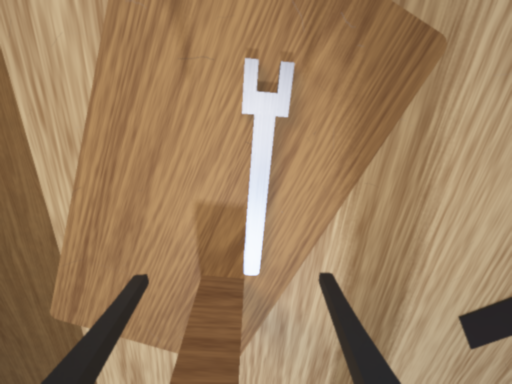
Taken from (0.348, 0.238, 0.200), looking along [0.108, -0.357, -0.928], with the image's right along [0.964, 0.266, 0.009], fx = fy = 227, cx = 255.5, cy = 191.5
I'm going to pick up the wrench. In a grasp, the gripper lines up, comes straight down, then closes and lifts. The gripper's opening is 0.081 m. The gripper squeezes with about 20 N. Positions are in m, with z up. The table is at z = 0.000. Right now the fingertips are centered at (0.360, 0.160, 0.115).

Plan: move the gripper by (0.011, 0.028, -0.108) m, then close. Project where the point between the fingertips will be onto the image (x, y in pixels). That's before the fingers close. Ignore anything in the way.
(263, 166)

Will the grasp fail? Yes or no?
No

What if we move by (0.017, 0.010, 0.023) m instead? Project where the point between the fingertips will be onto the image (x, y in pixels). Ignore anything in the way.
(278, 310)

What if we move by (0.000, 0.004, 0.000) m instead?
(235, 271)

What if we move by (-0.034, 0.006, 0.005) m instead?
(157, 259)

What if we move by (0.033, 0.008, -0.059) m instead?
(288, 218)

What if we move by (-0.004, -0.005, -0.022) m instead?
(228, 254)

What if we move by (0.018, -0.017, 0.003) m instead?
(261, 315)

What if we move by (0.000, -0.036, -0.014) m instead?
(221, 307)
